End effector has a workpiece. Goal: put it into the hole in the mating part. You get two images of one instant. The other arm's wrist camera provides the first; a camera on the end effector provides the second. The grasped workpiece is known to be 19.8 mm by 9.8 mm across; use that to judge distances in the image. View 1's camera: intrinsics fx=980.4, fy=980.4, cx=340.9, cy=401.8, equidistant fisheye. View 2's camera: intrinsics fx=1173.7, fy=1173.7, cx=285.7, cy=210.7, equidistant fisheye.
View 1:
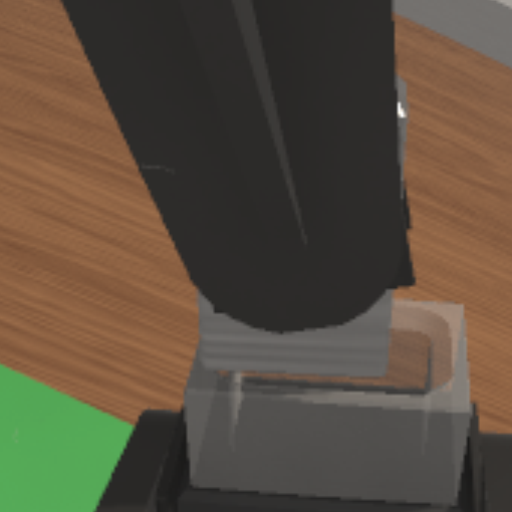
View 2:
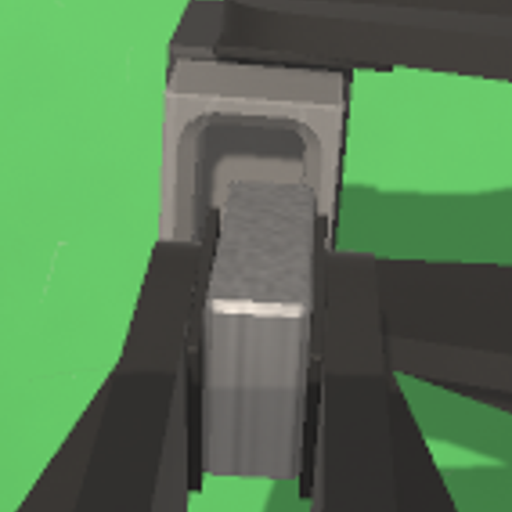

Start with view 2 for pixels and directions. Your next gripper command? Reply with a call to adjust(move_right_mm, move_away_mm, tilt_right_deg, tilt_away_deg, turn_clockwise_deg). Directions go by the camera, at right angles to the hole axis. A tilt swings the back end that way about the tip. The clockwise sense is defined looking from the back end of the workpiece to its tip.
adjust(-3.2, -3.8, 0, 0, 2)

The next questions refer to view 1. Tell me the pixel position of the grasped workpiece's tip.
(296, 351)

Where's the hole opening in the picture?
(333, 343)

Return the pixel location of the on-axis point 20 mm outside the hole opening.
(340, 183)

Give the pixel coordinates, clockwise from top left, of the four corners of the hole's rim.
(240, 304), (433, 317), (435, 385), (224, 370)

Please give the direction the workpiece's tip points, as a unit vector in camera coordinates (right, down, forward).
[-0.04, 0.77, 0.64]

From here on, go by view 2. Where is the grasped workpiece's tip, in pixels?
(268, 257)

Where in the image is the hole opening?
(245, 223)

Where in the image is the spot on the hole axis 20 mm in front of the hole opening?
(233, 301)

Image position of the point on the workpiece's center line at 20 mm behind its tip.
(259, 341)

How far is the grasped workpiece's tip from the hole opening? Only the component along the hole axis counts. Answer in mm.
0.7 mm

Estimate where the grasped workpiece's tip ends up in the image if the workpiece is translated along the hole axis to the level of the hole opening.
(269, 255)

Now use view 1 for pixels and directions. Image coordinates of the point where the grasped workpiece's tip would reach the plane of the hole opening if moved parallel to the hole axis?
(296, 357)
